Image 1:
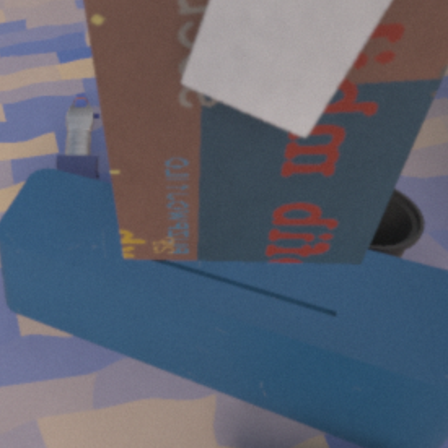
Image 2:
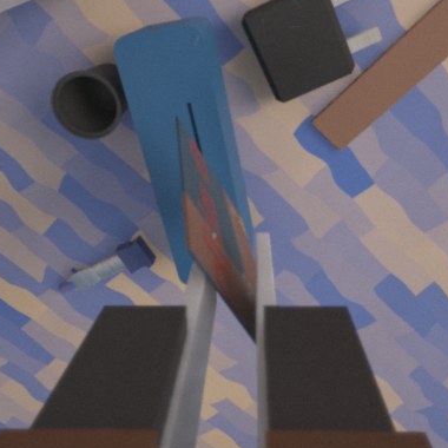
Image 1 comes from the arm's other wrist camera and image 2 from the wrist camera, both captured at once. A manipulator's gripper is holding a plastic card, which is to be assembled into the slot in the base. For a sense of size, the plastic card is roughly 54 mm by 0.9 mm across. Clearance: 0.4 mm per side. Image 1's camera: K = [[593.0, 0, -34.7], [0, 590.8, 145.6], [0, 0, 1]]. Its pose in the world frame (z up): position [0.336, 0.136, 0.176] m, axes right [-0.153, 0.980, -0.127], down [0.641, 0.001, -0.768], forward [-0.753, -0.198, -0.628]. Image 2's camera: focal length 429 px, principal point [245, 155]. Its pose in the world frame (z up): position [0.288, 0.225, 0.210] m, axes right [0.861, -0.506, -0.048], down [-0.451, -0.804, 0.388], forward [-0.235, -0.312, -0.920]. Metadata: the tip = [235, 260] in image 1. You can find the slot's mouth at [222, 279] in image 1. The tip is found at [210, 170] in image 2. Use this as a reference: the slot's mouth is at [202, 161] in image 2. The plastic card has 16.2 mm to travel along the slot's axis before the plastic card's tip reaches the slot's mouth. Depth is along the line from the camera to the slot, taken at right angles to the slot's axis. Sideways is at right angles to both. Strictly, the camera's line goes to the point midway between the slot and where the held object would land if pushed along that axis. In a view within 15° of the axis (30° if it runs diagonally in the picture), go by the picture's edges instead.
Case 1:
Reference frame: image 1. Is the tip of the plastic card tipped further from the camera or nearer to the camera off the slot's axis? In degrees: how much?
12° further

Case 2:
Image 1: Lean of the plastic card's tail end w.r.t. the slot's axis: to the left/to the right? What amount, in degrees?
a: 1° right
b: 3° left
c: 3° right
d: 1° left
b

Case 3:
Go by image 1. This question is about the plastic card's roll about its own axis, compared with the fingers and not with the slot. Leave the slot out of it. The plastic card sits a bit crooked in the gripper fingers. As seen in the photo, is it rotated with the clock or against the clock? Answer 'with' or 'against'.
against

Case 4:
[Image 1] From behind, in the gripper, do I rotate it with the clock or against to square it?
with

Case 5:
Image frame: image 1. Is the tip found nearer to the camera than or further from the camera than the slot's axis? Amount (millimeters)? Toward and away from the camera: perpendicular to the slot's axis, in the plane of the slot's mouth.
6.3 mm nearer

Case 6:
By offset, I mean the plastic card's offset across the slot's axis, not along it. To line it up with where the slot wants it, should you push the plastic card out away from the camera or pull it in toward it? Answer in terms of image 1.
Push out

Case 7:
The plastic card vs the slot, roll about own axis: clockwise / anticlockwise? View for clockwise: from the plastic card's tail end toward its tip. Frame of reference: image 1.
Anticlockwise

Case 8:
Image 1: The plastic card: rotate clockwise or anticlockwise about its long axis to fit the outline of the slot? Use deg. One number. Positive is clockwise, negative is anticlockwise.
+17

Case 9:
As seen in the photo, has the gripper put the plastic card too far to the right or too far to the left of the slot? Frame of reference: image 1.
It has put it too far to the right.

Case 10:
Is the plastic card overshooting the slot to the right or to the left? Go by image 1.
right
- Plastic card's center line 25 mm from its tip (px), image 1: [242, 204]
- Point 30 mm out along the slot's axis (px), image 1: [240, 202]
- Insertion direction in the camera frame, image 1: [0.13, 0.77, 0.63]
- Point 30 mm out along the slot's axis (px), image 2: [191, 193]
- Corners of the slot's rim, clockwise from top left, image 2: [187, 104], [190, 104], [216, 213], [212, 213]
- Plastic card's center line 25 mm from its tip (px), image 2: [217, 200]
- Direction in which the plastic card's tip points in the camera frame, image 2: [-0.17, -0.39, 0.90]
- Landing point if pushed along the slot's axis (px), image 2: [215, 155]
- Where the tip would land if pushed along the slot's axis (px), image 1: [225, 299]
